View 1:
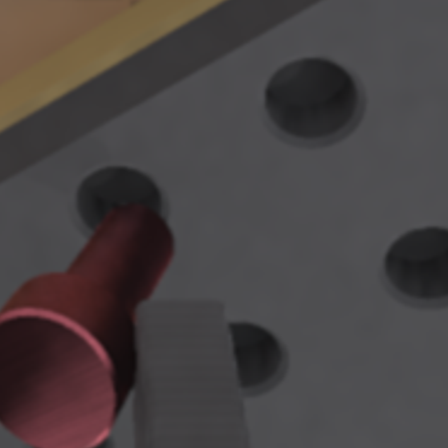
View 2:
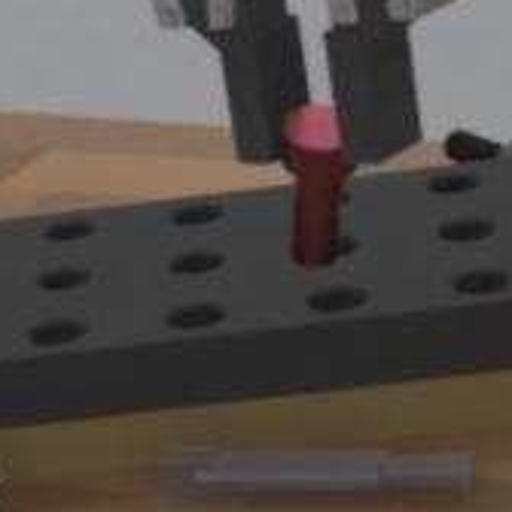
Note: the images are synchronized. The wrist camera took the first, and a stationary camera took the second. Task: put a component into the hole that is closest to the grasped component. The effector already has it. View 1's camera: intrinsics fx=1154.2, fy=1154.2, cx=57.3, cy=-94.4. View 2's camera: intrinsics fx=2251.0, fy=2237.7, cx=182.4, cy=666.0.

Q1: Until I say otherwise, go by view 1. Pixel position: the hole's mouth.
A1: [118, 207]
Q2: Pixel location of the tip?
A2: [137, 240]
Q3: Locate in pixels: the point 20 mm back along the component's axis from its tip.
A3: [90, 312]
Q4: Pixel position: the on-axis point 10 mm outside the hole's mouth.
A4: [115, 248]
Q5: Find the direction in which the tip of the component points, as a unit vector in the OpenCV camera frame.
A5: [0.36, -0.19, 0.91]
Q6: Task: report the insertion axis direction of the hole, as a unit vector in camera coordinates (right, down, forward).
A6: [0.10, -0.35, 0.93]
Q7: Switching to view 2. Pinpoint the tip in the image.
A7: [313, 254]
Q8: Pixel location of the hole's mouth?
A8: [337, 298]
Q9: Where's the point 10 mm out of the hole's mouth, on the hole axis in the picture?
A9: [333, 259]
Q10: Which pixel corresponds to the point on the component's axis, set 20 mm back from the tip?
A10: [318, 184]
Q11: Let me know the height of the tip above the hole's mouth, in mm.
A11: 12.2
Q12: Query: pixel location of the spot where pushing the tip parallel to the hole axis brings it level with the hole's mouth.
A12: [318, 301]
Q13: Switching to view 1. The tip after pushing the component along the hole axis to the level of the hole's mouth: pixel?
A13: [140, 190]
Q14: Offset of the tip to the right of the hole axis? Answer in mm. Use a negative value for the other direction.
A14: 3.1
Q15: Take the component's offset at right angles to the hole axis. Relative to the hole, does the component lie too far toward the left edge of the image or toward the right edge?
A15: It lies too far toward the right edge.
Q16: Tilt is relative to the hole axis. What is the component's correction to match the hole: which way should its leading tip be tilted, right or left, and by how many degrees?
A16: Left, 16 degrees
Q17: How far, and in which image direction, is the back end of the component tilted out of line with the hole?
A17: 16° to the left
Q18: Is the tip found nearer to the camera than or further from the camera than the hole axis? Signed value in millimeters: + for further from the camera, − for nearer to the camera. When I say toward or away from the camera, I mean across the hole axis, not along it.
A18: -3.4
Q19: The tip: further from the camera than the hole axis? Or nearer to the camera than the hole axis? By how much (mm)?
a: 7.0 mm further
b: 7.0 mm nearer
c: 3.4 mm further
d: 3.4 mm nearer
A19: d
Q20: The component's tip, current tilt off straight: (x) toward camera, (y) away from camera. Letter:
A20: y
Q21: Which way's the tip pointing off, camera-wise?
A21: Away from the camera.
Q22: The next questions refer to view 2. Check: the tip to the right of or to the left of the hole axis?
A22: left
